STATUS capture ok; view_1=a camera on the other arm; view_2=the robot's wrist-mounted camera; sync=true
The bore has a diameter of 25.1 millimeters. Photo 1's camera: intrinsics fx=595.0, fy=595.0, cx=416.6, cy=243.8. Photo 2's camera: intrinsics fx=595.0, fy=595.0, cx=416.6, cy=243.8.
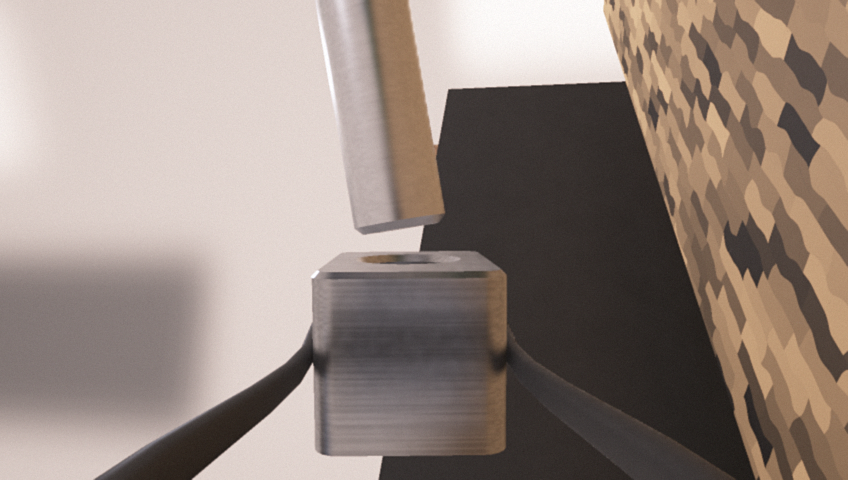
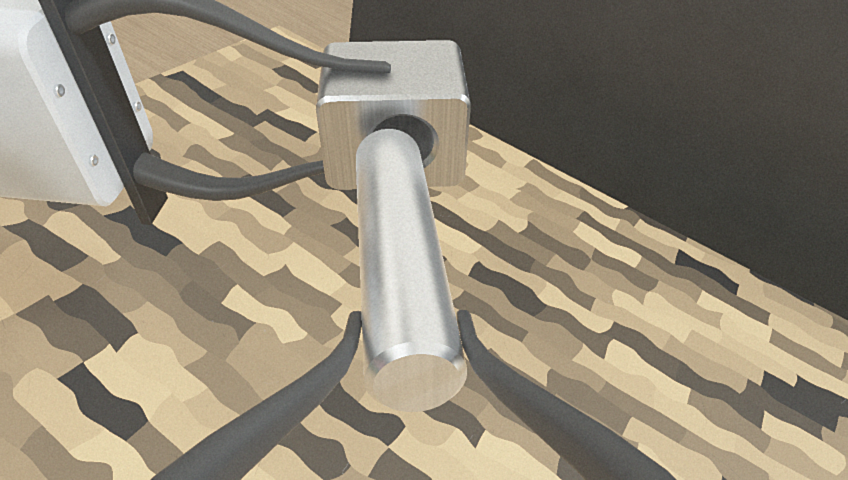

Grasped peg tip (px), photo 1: (401, 228)
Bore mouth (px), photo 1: (407, 258)
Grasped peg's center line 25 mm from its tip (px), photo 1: (385, 135)
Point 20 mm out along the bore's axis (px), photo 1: (407, 185)
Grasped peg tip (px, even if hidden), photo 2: (387, 155)
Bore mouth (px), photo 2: (402, 145)
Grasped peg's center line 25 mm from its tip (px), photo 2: (392, 190)
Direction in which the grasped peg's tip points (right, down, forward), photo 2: [-0.10, -0.60, 0.80]
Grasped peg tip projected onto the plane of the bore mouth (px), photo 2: (387, 142)
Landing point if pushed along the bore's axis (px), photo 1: (401, 260)

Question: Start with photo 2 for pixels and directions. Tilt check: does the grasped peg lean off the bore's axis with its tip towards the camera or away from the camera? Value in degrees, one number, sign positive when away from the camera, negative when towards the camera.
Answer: 9.2

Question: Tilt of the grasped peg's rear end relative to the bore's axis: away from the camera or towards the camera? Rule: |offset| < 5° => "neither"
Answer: Towards

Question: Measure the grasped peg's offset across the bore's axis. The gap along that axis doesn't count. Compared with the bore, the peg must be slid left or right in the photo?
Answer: Right

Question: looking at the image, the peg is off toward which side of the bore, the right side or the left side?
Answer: the left side

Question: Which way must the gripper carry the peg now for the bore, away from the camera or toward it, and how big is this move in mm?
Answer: Away from the camera, 1.6 mm.

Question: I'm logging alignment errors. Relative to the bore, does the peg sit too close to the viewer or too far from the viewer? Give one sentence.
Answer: It sits too close to the viewer.

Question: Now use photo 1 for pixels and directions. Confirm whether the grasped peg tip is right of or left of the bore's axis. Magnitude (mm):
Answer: 1.7 mm left

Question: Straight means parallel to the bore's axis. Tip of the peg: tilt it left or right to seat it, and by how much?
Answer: Left by 9.1°
